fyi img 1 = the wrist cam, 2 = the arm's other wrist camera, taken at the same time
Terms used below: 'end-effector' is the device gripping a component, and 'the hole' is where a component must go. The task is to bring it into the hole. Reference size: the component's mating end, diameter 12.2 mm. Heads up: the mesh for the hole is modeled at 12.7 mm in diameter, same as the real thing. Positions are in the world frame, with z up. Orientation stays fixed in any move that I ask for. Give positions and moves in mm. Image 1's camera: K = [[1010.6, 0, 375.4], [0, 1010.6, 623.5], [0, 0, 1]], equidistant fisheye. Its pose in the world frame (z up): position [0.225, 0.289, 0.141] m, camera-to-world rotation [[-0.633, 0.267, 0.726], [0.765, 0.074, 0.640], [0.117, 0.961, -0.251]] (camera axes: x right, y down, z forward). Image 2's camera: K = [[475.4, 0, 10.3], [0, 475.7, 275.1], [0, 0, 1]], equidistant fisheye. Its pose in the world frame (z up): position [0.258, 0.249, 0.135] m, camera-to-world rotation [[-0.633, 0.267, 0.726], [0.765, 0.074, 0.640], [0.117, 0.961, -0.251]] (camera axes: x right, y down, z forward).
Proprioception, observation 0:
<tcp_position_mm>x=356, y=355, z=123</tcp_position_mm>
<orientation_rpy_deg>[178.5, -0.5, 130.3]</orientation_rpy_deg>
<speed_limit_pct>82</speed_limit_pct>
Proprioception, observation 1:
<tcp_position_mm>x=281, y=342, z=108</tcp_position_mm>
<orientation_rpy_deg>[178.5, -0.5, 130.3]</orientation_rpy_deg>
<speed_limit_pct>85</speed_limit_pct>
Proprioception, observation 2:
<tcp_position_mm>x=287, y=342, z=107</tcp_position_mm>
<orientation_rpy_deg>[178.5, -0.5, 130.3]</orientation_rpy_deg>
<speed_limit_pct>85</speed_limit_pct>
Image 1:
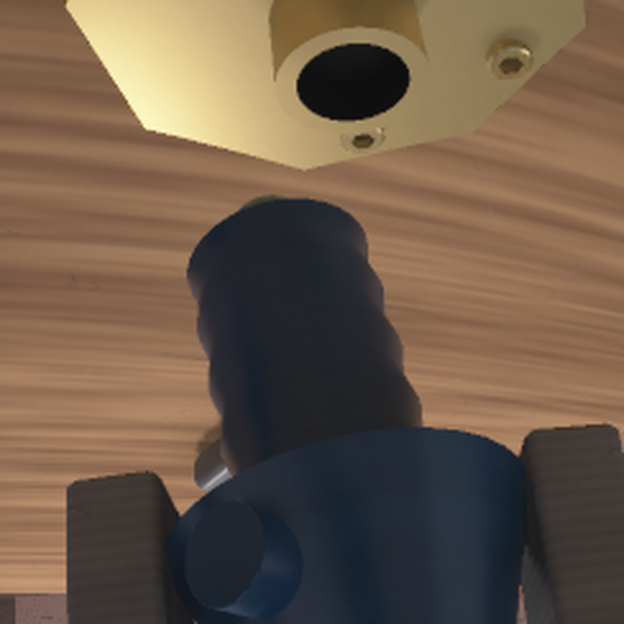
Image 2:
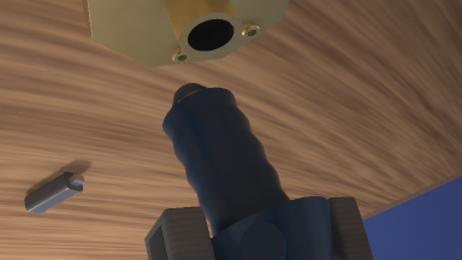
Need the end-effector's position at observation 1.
x=281, y=342, z=108
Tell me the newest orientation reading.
[178.5, -0.5, 130.3]
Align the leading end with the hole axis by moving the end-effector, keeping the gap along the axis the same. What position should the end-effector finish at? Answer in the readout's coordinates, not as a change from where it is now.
x=278, y=348, z=107
